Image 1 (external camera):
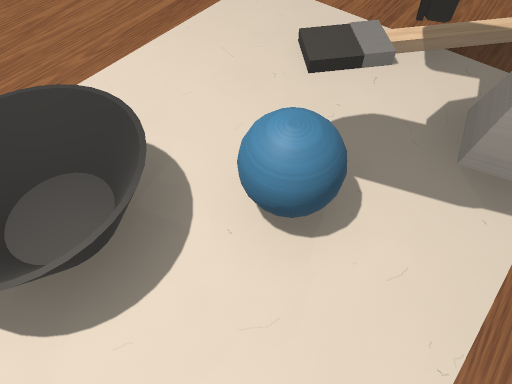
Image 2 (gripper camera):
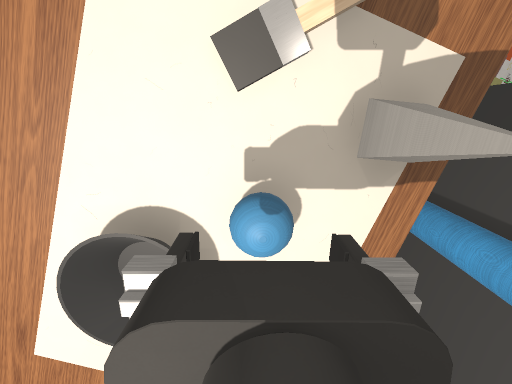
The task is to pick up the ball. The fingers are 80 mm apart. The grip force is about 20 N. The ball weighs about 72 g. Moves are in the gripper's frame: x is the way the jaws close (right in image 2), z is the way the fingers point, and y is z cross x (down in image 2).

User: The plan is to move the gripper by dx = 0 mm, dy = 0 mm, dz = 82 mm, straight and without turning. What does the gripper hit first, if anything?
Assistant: Nothing

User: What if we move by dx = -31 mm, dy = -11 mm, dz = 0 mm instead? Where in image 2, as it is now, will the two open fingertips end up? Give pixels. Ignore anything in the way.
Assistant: (146, 227) and (281, 229)

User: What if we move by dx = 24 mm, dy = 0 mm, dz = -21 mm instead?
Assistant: (237, 265) and (386, 266)

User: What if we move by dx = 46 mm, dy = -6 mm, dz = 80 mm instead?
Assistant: (266, 196) and (353, 197)

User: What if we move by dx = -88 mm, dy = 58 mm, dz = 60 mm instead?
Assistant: (117, 267) and (206, 268)
